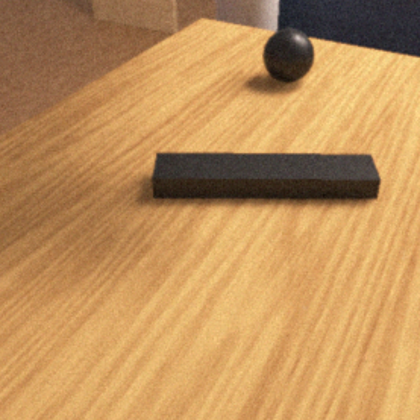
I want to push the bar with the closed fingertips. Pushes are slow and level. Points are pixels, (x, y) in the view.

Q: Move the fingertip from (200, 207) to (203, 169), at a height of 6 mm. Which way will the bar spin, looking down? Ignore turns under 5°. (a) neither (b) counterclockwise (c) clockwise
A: c
